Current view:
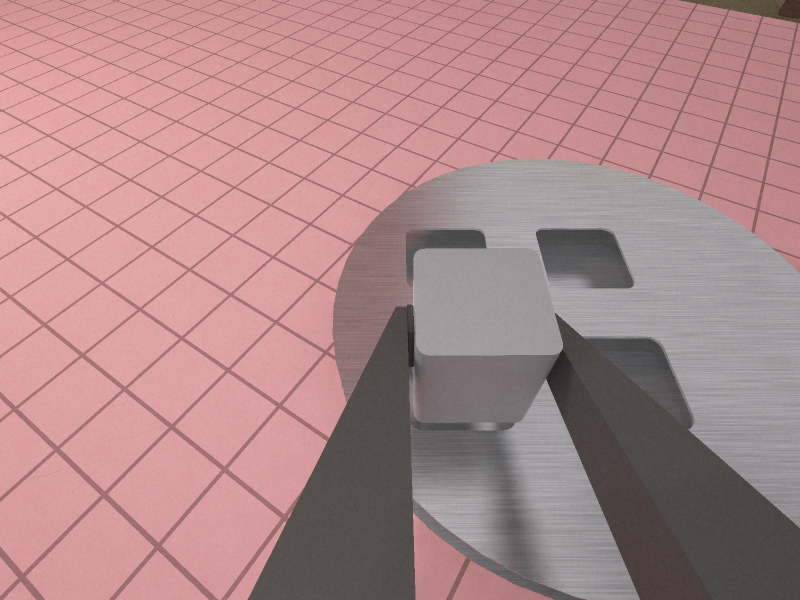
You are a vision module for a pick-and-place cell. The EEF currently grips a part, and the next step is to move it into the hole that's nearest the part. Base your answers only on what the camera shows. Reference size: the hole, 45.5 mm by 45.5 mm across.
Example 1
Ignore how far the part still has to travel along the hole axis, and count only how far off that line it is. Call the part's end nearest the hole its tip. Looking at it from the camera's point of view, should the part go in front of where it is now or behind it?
behind
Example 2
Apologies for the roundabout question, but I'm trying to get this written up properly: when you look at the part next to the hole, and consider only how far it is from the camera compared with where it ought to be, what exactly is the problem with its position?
It's too close to the camera
